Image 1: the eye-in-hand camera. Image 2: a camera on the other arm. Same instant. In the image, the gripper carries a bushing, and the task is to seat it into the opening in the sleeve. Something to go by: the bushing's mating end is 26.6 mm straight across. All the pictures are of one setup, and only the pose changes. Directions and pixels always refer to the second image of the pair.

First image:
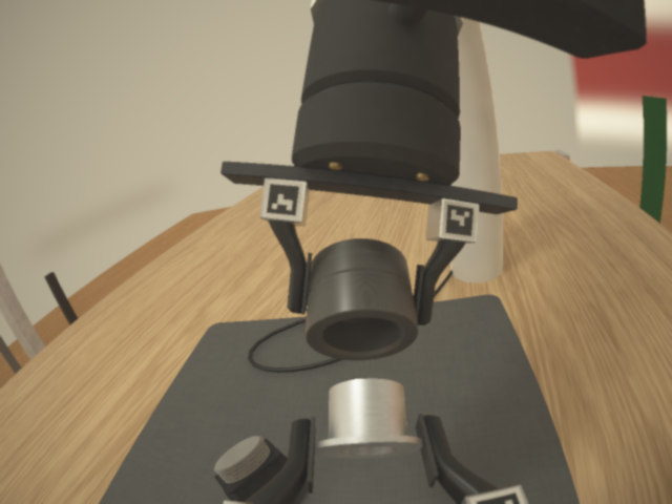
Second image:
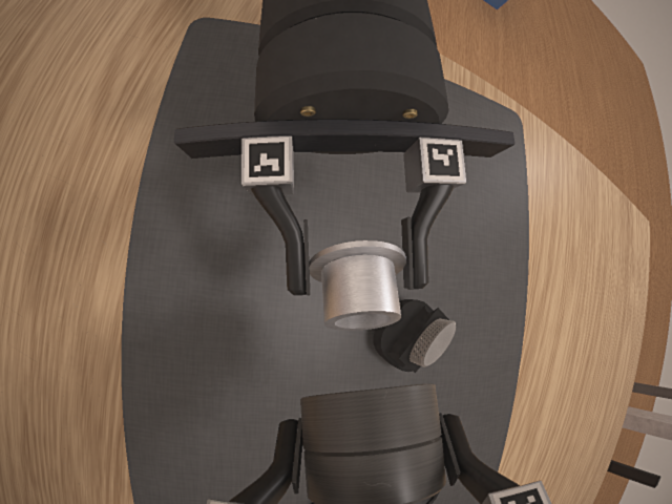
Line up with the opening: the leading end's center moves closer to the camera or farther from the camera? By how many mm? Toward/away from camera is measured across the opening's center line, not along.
farther, 5.8 mm
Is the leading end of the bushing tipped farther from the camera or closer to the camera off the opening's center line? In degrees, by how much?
farther, 1 deg
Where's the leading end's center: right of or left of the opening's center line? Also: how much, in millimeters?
right, 0.8 mm
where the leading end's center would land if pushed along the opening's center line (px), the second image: (370, 392)
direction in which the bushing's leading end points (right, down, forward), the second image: [0.07, 0.90, -0.44]

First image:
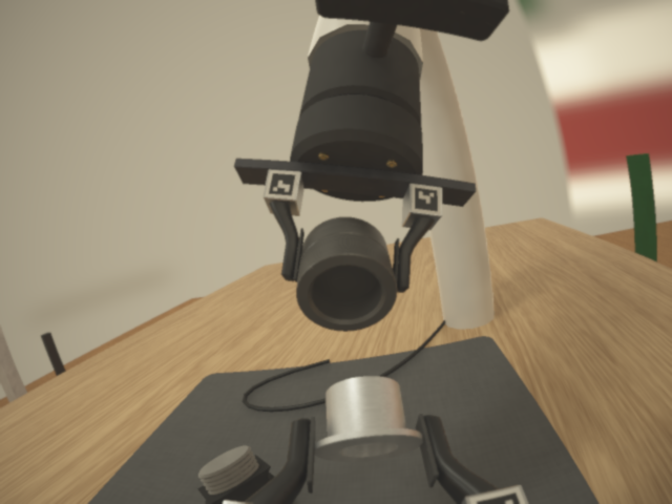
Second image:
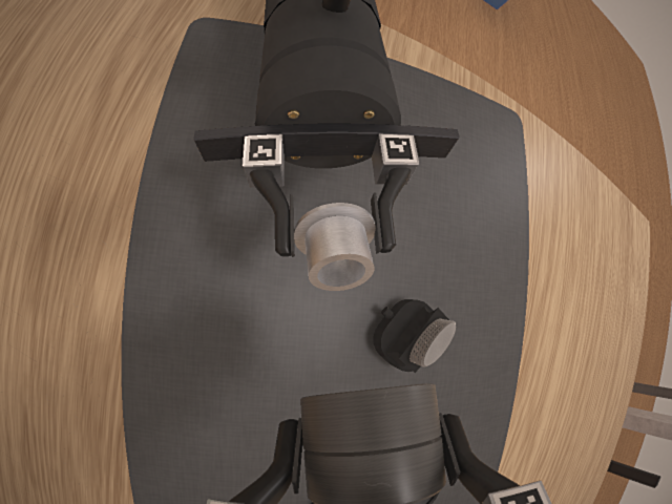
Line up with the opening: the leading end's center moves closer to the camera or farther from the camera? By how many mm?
closer, 4.6 mm
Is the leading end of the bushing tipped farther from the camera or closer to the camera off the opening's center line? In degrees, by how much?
closer, 9 deg
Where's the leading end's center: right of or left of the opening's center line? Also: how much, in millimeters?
left, 5.3 mm
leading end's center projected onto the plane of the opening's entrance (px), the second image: (352, 395)
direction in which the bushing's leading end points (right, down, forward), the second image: [0.13, 0.80, -0.59]

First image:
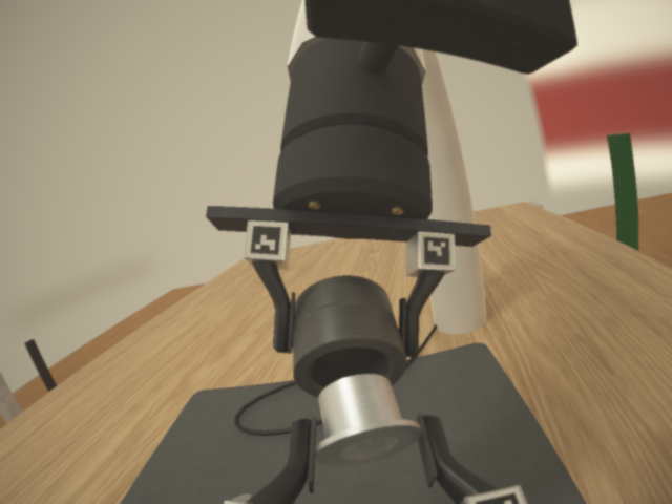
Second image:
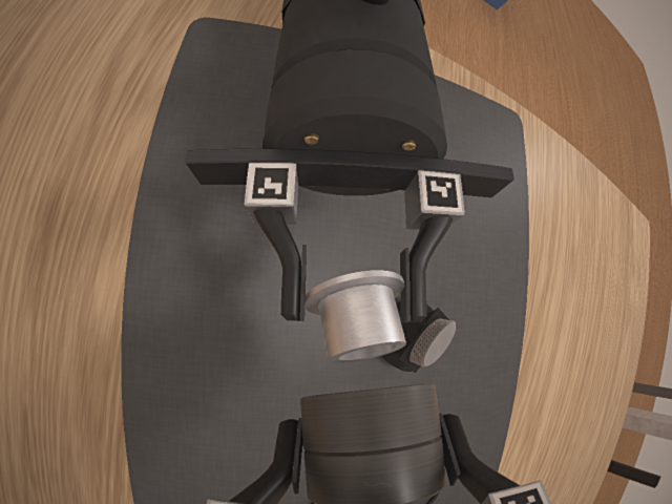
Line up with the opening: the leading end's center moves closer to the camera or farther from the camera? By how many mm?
farther, 6.3 mm
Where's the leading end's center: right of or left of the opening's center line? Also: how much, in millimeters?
right, 1.2 mm
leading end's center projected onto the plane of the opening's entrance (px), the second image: (371, 392)
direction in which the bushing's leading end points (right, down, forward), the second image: [0.18, 0.87, -0.46]

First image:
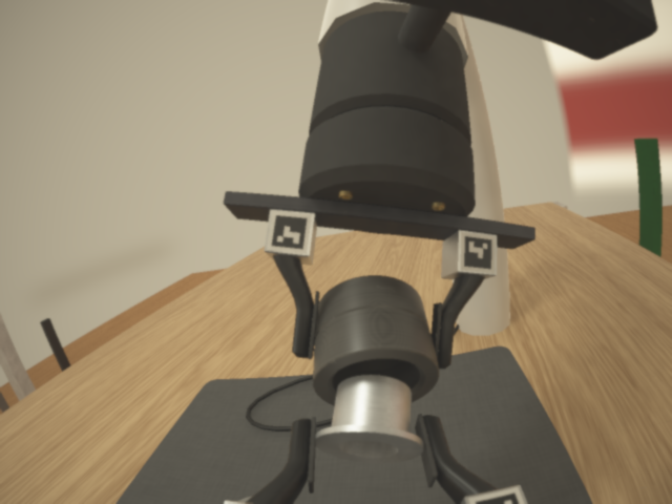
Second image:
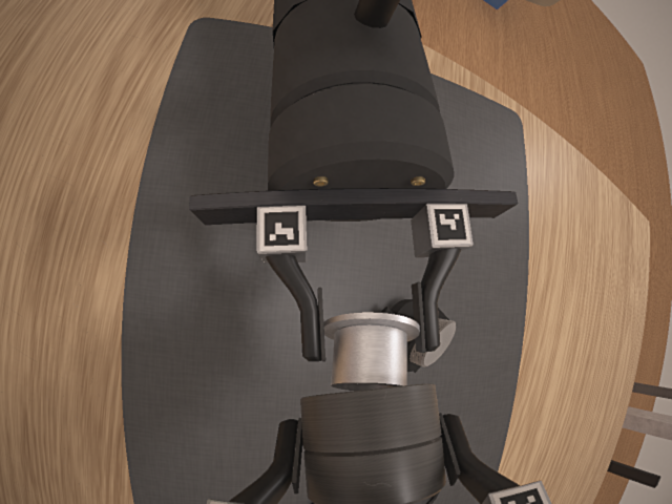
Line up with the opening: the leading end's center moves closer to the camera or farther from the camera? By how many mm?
closer, 2.1 mm
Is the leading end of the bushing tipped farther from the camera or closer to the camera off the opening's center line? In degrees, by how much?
closer, 3 deg
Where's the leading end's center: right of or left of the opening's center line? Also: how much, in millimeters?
right, 0.6 mm
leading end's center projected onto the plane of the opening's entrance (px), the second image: (369, 393)
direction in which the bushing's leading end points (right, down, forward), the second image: [-0.07, 0.86, -0.50]
